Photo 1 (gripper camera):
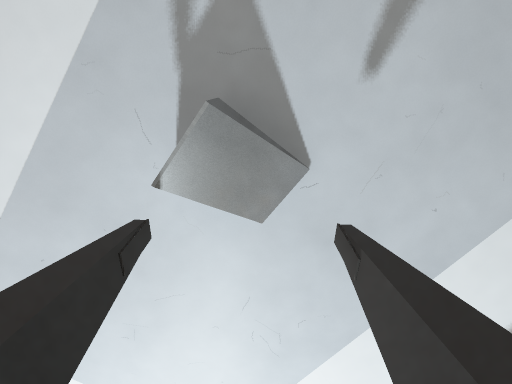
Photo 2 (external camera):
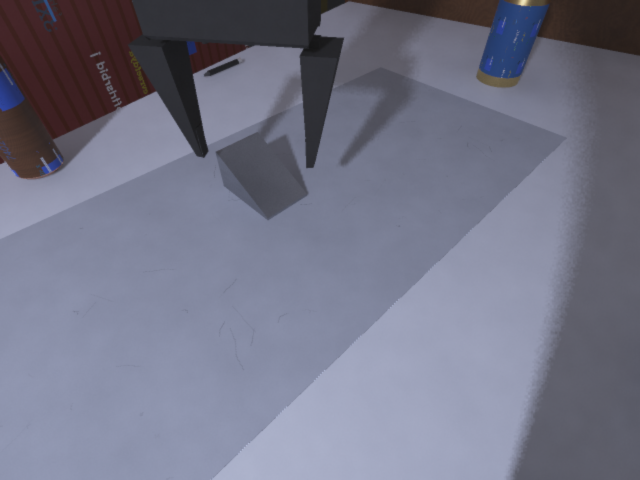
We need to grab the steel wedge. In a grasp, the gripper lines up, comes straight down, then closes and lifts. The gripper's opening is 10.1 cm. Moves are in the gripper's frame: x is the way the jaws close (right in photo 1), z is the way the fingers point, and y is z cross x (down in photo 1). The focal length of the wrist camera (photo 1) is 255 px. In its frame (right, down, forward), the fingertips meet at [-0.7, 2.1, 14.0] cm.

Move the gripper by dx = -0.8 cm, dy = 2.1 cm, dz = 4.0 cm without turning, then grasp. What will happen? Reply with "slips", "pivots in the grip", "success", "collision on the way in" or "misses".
misses

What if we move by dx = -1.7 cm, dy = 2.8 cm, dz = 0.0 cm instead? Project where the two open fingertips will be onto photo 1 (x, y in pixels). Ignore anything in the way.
[126, 268] and [299, 272]

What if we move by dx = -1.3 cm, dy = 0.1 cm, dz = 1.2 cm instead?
[135, 218] and [307, 222]

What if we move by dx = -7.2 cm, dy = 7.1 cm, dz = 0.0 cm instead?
[52, 322] and [208, 325]

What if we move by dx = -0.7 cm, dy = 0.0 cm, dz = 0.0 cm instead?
[138, 228] and [323, 232]
